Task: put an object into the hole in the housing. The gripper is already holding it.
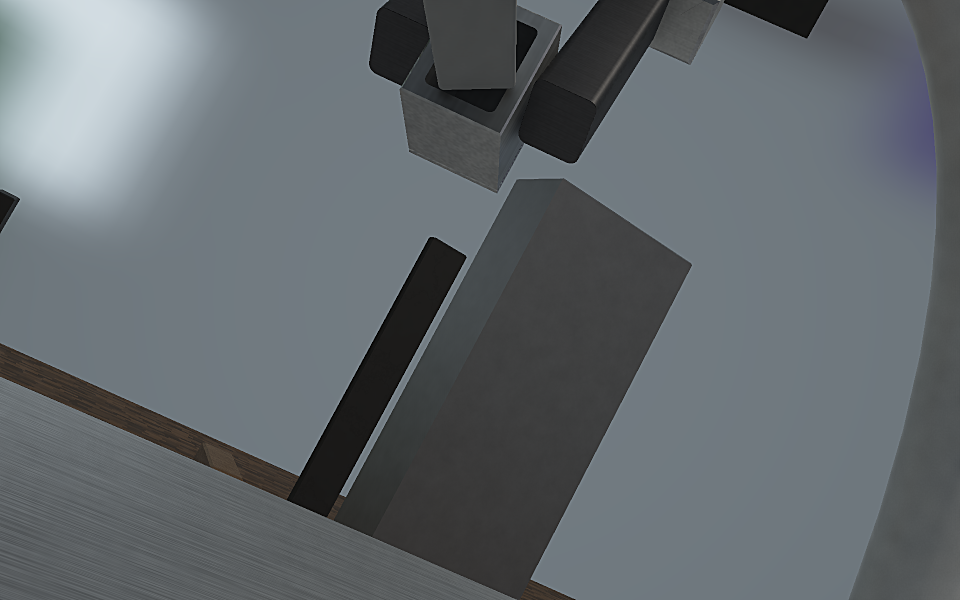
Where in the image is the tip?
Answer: [476, 40]
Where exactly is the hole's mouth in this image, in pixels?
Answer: [481, 55]
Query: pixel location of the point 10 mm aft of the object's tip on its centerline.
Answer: [474, 14]
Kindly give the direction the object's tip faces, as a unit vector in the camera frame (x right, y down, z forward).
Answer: [0.03, 0.19, 0.98]
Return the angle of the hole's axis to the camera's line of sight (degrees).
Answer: 31.0
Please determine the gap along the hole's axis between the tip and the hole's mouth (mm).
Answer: 2.5
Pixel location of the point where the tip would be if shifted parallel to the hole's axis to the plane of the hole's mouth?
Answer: [476, 47]
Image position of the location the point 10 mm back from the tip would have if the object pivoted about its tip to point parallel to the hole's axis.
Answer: [476, 10]
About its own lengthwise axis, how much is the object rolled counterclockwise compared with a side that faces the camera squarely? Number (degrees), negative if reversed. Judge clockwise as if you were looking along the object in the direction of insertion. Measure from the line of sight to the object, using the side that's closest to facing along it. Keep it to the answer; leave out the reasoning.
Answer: -3.4
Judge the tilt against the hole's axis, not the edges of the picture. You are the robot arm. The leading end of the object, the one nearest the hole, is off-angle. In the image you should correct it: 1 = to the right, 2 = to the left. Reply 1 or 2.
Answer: 2
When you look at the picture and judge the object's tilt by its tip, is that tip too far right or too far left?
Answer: The tip is too far right.
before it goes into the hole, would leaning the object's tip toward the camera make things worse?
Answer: no
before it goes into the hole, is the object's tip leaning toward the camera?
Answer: no
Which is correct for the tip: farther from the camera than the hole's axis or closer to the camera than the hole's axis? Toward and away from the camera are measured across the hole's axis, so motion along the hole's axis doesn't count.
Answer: farther
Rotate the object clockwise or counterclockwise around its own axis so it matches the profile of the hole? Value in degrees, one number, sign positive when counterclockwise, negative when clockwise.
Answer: -27.7
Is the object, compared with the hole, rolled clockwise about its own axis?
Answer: no
